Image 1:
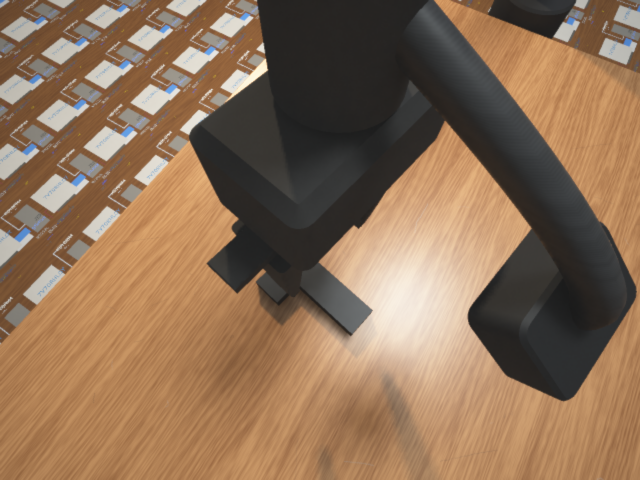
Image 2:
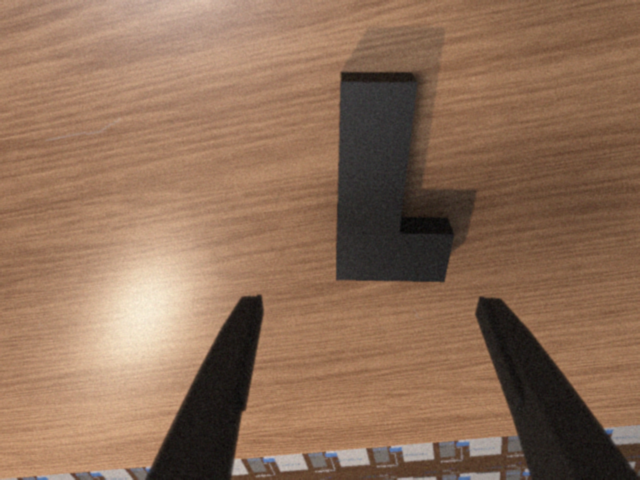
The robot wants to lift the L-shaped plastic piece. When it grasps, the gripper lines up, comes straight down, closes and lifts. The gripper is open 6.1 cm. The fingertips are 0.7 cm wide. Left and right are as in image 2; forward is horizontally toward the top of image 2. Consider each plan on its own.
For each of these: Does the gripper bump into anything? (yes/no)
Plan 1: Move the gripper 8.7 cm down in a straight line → yes
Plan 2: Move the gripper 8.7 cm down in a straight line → yes
